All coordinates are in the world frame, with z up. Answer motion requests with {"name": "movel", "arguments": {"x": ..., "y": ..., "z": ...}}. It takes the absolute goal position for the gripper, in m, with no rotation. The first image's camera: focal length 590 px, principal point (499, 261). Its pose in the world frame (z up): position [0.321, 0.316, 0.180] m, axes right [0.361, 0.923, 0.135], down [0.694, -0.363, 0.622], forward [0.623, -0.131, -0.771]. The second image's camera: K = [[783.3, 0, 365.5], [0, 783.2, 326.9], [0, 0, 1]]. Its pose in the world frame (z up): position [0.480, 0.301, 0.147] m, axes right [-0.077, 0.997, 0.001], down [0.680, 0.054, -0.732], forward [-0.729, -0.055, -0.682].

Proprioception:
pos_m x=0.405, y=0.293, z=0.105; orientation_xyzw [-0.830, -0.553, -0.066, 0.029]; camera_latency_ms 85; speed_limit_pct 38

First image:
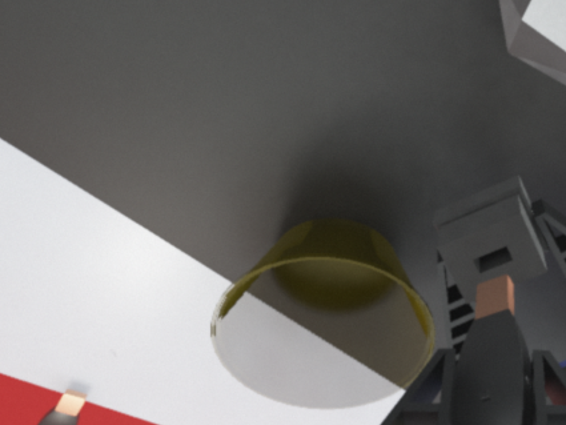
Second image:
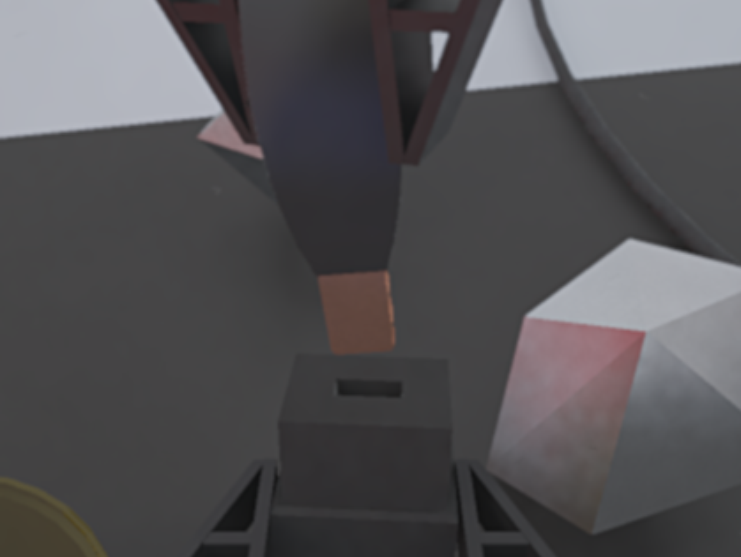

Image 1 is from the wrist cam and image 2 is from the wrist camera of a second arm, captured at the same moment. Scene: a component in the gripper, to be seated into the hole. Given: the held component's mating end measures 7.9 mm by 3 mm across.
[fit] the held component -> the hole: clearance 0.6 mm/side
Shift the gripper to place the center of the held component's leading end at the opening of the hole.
{"name": "movel", "arguments": {"x": 0.405, "y": 0.294, "z": 0.097}}

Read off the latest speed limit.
38%
